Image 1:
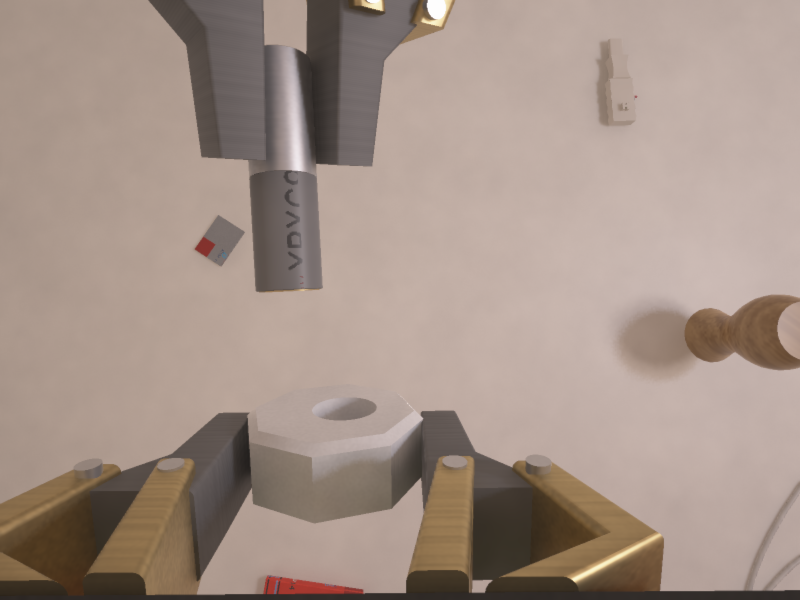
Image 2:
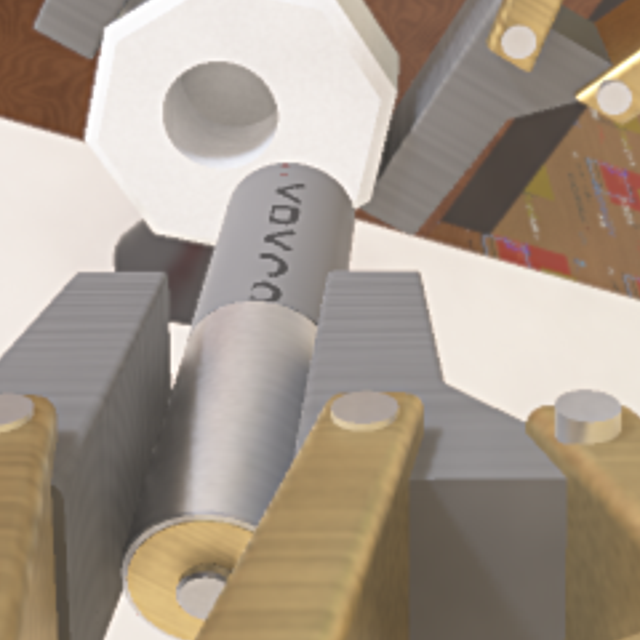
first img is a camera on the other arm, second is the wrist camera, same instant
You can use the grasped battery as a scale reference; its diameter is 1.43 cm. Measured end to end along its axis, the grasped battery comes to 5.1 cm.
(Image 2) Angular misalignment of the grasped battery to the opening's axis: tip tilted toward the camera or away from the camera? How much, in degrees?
toward, 8 deg

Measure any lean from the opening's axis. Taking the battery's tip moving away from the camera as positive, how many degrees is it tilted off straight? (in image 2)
-8°
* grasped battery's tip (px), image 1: (289, 291)
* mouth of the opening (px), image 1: (344, 408)
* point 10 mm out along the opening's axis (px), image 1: (343, 367)
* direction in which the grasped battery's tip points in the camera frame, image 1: [0.05, 1.00, 0.02]
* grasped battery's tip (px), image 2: (291, 215)
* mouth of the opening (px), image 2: (220, 115)
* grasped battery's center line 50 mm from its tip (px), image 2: (210, 585)
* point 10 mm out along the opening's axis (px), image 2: (208, 146)
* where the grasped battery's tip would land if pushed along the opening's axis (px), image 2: (313, 115)
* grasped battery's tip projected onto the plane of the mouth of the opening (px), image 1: (295, 418)

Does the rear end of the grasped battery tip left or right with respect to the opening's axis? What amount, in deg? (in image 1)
left, 1 deg

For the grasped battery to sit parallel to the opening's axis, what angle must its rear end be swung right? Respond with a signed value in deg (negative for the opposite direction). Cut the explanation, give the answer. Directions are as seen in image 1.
1

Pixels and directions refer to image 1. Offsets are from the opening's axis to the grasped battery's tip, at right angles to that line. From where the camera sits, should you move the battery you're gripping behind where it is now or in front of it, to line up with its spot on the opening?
Behind

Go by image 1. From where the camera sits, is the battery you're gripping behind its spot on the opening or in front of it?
In front
